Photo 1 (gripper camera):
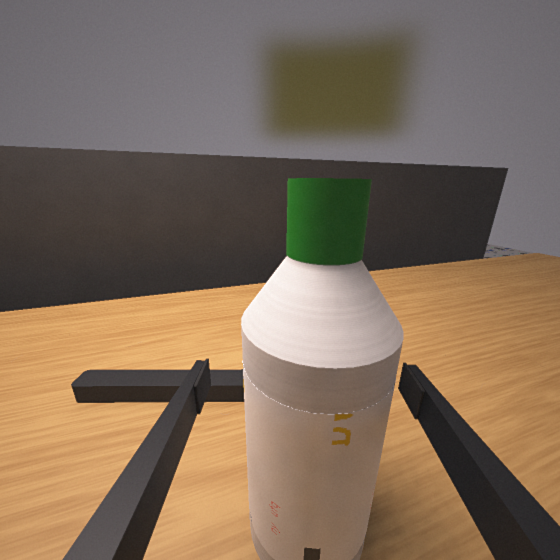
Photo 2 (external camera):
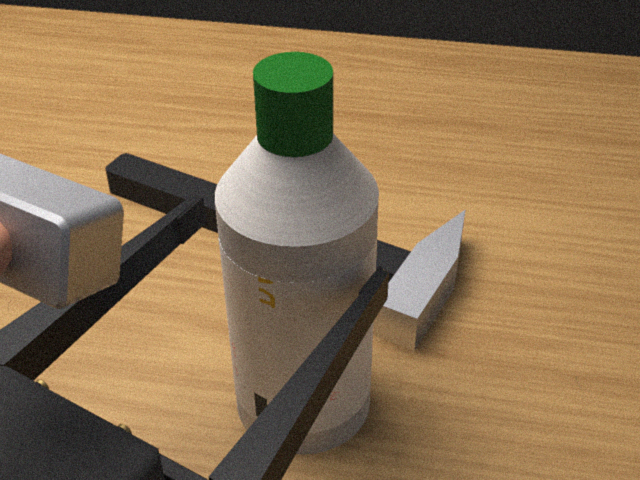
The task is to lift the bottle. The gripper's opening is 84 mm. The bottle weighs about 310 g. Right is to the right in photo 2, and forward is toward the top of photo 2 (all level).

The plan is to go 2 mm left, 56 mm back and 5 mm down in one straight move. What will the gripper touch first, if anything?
Nothing
